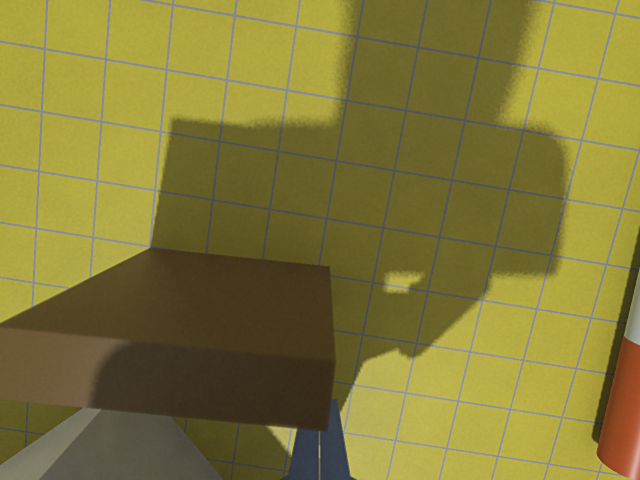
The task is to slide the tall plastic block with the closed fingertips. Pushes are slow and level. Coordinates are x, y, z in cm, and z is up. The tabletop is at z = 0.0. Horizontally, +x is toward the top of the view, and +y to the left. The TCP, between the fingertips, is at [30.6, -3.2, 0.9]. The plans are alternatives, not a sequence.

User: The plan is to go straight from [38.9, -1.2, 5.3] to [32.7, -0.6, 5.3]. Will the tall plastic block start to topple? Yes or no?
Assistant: Yes

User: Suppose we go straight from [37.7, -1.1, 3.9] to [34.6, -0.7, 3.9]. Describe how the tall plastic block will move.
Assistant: It starts to tip over.
